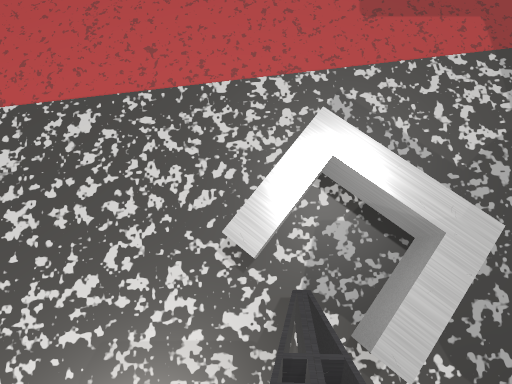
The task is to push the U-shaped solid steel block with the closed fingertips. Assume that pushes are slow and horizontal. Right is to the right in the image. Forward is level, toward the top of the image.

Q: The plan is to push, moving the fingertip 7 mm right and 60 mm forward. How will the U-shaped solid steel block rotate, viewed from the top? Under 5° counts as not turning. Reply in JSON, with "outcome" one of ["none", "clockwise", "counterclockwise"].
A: {"outcome": "clockwise"}

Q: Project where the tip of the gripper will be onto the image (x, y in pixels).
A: [309, 164]

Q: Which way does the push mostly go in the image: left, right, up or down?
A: up

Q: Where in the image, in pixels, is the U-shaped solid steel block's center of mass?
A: [362, 218]

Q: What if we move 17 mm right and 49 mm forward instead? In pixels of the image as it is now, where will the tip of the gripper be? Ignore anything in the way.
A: [334, 187]
